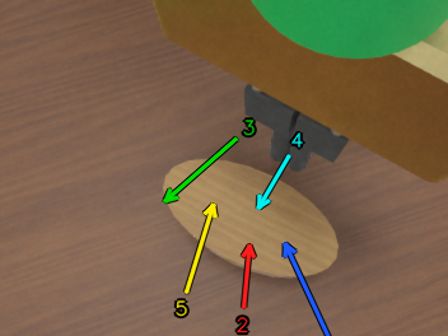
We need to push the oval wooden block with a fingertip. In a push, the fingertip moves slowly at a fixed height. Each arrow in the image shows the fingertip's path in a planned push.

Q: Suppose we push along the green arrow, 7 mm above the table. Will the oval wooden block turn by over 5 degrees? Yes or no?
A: Yes
